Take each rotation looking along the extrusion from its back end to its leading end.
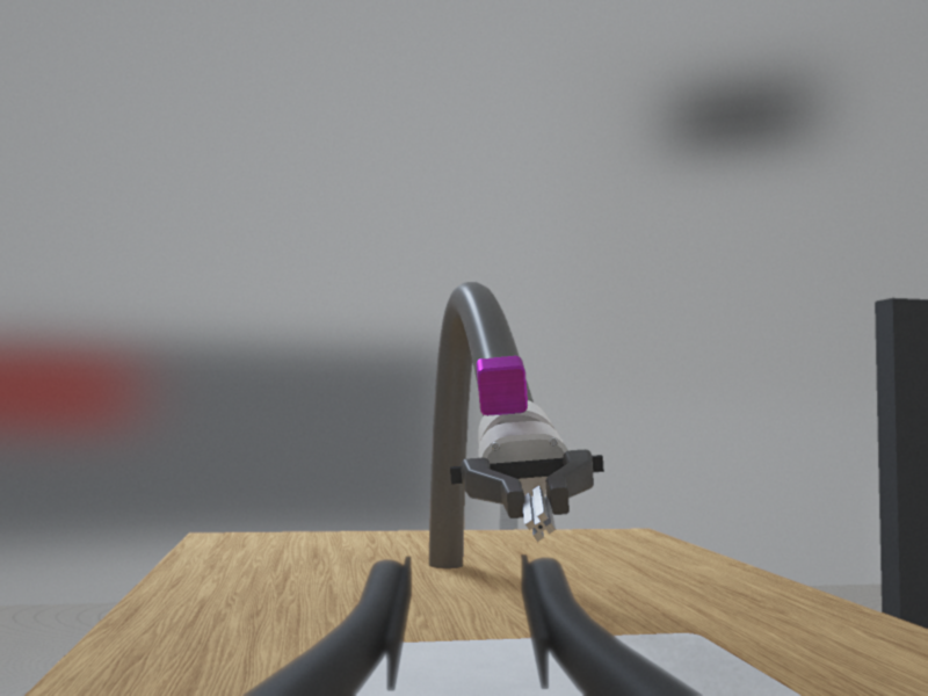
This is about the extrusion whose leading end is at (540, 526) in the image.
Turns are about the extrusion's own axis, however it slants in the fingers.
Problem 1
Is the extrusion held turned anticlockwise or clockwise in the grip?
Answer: clockwise
